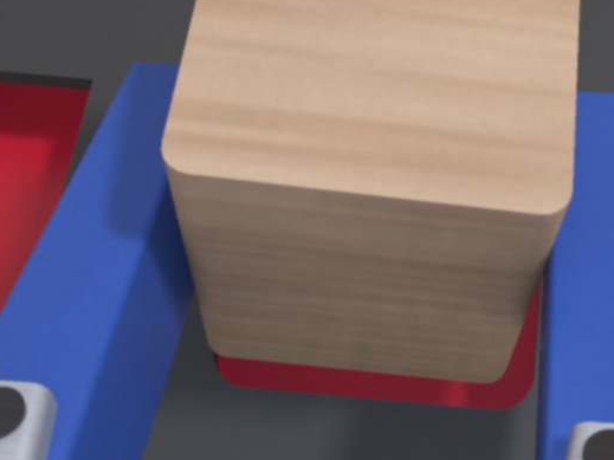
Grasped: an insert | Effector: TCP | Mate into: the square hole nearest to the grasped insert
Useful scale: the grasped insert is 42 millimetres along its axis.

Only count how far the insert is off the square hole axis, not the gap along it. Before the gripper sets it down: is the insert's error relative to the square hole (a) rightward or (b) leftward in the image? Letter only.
b
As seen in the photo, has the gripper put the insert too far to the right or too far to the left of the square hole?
It has put it too far to the left.
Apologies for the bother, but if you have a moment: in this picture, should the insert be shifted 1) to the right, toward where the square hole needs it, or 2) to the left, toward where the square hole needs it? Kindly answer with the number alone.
1
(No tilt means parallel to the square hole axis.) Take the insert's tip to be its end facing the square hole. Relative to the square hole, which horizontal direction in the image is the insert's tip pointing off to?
Left
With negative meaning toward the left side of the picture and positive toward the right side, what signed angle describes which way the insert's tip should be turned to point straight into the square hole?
+5°
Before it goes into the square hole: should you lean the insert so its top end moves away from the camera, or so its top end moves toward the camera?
toward
